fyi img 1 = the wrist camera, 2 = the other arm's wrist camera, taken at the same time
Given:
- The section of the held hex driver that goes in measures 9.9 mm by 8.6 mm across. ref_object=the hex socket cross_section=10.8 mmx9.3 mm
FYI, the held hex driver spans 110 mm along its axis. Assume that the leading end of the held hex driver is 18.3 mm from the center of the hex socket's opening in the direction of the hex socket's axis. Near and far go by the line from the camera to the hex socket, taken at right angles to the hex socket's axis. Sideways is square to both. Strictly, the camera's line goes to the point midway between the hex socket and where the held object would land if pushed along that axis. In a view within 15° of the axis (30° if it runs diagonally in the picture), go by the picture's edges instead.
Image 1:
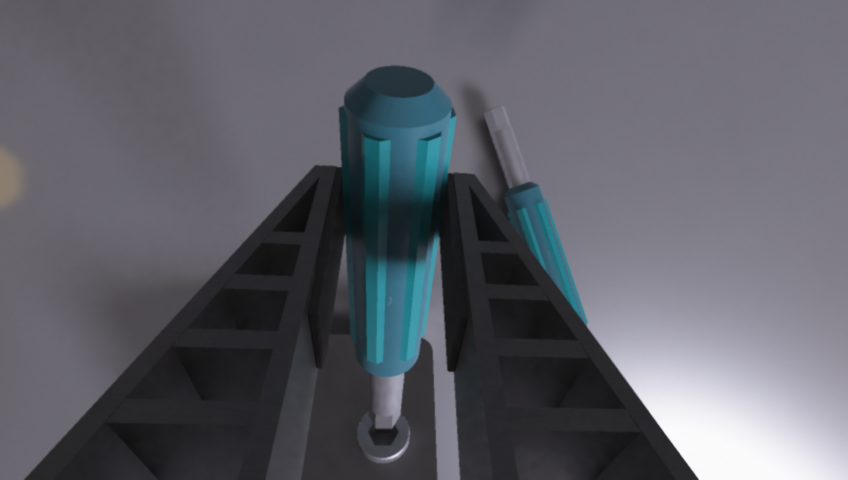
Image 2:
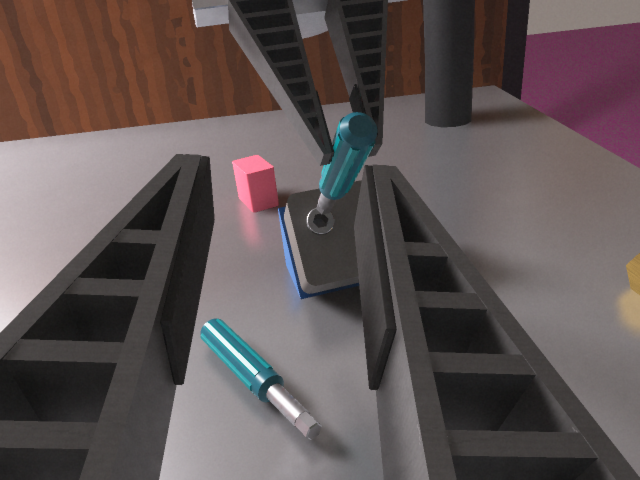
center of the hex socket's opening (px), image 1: (383, 431)
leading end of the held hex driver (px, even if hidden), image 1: (384, 415)
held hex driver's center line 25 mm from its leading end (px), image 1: (386, 375)
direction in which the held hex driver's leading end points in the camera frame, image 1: [-0.08, 0.71, 0.70]
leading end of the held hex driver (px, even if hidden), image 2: (323, 207)
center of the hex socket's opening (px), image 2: (320, 220)
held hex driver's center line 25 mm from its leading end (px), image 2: (329, 194)
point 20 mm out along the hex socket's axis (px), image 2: (325, 211)
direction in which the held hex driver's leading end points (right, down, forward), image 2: [-0.13, 0.26, 0.96]
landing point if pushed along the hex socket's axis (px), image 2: (319, 216)
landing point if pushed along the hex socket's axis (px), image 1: (383, 439)

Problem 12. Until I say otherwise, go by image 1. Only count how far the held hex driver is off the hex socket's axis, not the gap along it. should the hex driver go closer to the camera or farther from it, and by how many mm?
farther from the camera, 2.8 mm

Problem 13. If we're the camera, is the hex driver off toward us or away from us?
toward us
